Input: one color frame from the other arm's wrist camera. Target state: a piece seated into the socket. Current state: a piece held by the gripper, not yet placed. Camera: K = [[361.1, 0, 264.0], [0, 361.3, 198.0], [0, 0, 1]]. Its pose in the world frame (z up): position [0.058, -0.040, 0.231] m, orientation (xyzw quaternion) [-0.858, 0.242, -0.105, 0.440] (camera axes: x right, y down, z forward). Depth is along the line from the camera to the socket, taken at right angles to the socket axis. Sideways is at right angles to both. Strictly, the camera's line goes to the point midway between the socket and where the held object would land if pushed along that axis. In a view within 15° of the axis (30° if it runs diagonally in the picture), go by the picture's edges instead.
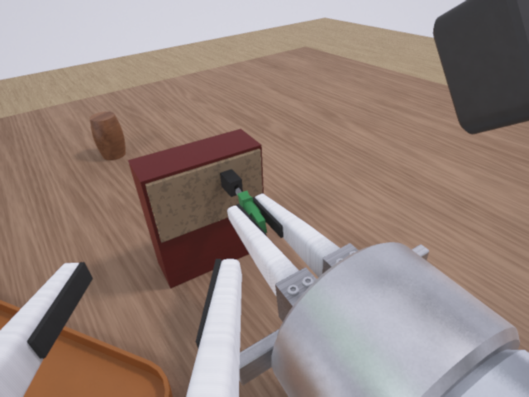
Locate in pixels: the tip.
(237, 191)
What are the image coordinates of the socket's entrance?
(236, 188)
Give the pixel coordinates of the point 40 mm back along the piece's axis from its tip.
(257, 219)
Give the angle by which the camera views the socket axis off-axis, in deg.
41°
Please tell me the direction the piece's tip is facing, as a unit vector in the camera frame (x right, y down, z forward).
[-0.36, -0.44, 0.82]
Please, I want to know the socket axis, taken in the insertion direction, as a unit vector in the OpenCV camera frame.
[-0.51, -0.50, 0.70]
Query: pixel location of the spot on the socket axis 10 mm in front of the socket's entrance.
(243, 195)
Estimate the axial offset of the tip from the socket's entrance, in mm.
4.2 mm
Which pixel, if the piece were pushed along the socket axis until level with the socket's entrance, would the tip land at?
(234, 188)
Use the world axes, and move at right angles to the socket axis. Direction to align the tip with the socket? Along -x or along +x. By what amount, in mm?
+x, 1.3 mm
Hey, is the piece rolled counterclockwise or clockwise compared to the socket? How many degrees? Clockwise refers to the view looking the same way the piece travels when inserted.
Hard to tell from this view: somewhere between 4° clockwise and 37° counterclockwise. A closer look or another angle would help.
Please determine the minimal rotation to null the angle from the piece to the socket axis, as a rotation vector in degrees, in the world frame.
[7, 0, 9]
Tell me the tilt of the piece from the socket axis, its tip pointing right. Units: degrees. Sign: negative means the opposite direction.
4
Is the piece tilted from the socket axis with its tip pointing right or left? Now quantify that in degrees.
Right, 4°
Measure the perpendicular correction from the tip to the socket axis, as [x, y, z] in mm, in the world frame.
[1.3, 0.0, -0.3]
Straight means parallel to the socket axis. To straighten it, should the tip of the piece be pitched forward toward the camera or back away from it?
The tip should be pitched forward toward the camera.
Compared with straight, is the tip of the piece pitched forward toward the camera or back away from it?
The tip is pitched back away from the camera.
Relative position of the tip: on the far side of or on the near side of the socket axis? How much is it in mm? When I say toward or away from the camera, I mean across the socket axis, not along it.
Near side, 0.9 mm
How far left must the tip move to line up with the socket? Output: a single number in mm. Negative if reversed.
-0.9
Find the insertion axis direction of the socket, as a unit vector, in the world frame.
[0.00, 1.00, 0.00]
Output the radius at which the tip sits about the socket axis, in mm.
1.3 mm
